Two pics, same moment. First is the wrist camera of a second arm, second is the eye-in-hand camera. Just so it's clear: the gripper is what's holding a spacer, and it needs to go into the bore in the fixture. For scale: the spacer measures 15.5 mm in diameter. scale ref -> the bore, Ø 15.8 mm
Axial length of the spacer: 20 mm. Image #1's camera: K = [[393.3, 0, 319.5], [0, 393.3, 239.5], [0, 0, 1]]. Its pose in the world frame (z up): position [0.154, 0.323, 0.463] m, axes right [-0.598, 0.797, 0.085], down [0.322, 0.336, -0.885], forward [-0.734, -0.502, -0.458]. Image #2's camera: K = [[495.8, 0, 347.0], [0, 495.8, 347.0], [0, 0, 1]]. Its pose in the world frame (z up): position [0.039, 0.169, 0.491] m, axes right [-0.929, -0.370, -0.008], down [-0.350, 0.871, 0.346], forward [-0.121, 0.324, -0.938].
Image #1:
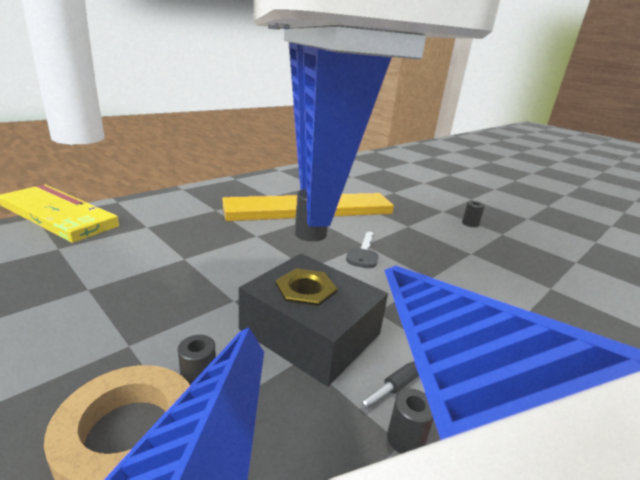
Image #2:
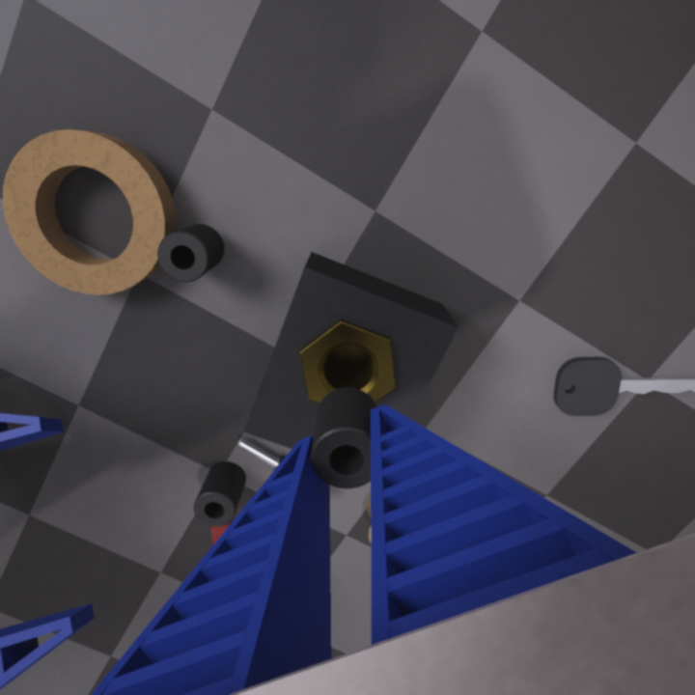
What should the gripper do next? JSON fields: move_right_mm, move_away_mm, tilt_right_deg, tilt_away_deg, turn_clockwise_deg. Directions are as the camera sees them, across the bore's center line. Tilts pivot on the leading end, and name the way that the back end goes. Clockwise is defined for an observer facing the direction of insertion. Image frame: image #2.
{"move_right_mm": 0.0, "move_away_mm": 0.0, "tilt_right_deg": 0, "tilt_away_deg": 0, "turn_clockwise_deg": 0}
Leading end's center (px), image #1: (310,234)
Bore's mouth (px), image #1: (306,283)
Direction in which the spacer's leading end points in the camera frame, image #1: [-0.09, 0.88, 0.46]
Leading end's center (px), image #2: (347,415)
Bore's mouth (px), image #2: (348,371)
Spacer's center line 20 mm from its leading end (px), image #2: (346,459)
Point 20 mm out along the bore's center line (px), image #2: (348,399)
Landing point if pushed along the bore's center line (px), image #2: (348,371)
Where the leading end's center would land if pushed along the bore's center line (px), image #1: (306,283)
